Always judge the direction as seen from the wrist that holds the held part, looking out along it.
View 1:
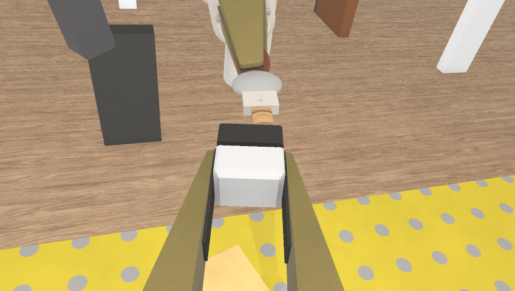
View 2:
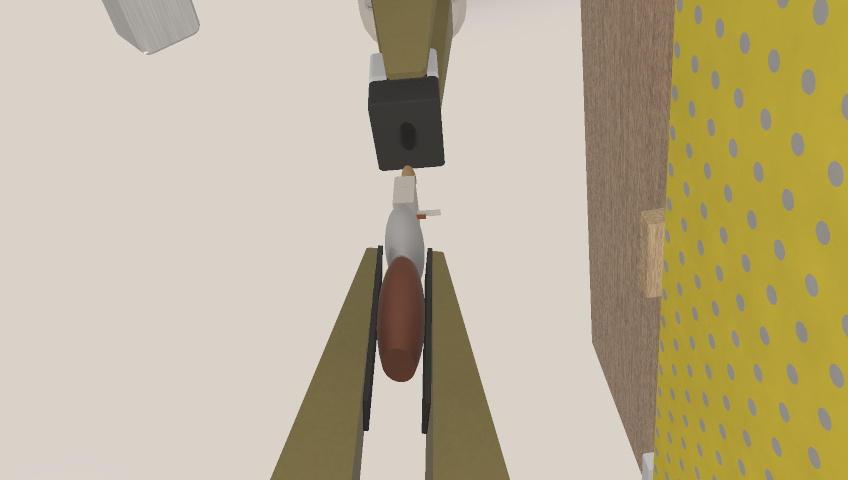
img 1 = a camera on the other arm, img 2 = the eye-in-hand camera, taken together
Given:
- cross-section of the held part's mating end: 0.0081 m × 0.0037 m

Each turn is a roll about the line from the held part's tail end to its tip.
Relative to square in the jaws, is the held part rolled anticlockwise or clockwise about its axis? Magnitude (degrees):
Anticlockwise, 8°
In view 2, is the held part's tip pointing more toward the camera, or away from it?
Away
